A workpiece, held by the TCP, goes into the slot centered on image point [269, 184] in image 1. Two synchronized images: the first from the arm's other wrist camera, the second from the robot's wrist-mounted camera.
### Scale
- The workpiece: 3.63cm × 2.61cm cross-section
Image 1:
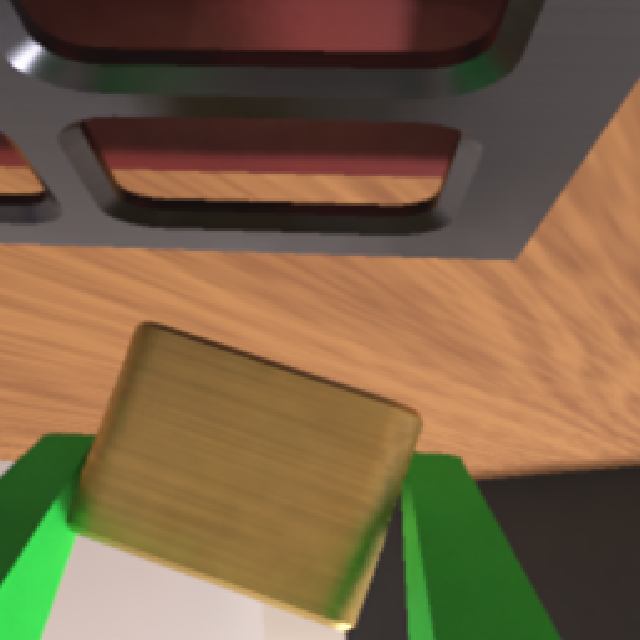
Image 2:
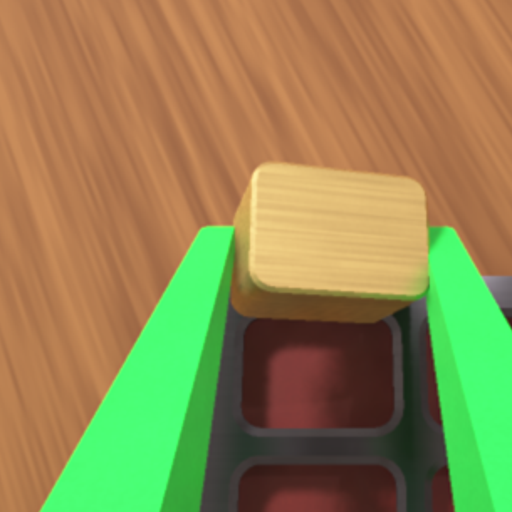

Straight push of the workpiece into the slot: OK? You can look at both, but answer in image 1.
No. Tilt the workpiece's tail end 16° right, pivoting on its leading end. Shift the workpiece 3 mm left and 22 mm towards the camera. Then push it straight in.

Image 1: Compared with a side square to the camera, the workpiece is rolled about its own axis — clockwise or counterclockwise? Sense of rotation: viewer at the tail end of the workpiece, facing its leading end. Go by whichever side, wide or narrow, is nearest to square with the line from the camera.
counterclockwise

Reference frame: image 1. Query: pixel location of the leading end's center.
[282, 379]

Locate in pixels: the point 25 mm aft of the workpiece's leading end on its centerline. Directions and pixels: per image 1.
[216, 564]

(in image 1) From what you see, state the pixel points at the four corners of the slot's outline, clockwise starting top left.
[66, 124], [468, 132], [432, 231], [122, 222]

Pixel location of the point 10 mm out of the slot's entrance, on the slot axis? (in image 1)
[264, 273]

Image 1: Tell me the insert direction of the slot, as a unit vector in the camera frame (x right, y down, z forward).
[0.07, -0.99, 0.12]

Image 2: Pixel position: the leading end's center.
[310, 265]

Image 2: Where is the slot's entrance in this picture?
[317, 370]

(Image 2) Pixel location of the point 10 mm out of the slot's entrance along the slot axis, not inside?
[317, 366]

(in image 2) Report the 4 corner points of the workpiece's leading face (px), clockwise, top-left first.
[237, 208], [379, 221], [382, 320], [233, 313]

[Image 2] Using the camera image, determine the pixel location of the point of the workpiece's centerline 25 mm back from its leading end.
[342, 232]

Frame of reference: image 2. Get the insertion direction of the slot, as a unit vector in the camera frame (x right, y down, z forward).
[0.00, 0.26, 0.96]

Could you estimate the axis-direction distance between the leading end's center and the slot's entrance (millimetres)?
17 mm

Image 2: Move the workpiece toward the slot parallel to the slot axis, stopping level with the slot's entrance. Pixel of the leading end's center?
[311, 282]

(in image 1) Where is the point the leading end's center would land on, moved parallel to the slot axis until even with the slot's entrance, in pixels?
[290, 249]

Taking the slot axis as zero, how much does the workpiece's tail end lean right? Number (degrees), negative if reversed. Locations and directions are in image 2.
16

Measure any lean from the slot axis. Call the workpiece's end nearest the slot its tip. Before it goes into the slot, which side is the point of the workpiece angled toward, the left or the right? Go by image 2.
It's angled toward the left.
